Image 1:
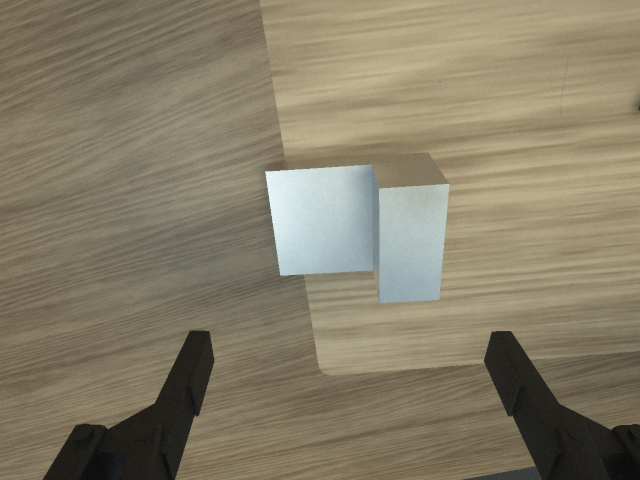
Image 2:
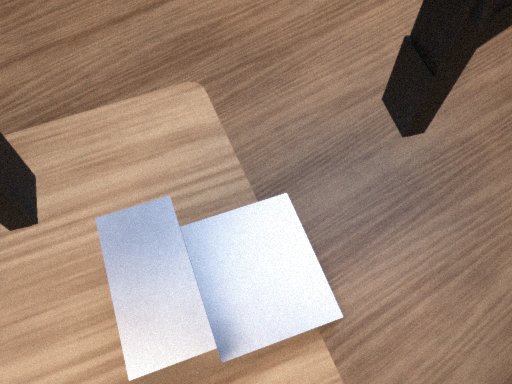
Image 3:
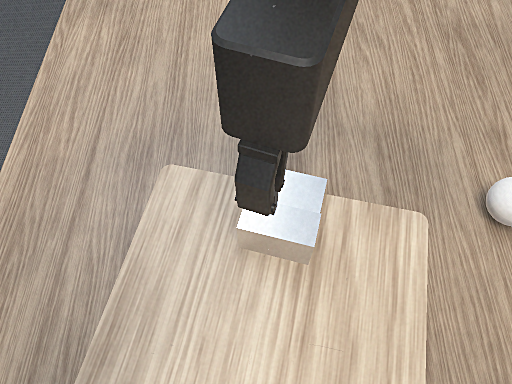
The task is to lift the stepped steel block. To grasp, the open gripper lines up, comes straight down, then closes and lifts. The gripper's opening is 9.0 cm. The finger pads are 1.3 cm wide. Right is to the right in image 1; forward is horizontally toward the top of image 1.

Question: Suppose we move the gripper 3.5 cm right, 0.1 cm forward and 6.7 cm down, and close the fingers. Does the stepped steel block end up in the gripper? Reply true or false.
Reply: true

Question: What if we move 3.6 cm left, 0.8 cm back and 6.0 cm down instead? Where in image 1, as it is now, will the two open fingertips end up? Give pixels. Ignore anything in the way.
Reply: (165, 264) and (361, 264)

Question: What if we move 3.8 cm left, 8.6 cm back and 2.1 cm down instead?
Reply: (165, 447) and (356, 447)

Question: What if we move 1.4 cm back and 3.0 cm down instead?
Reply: (232, 319) and (455, 319)

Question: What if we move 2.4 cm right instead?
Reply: (286, 345) and (561, 346)
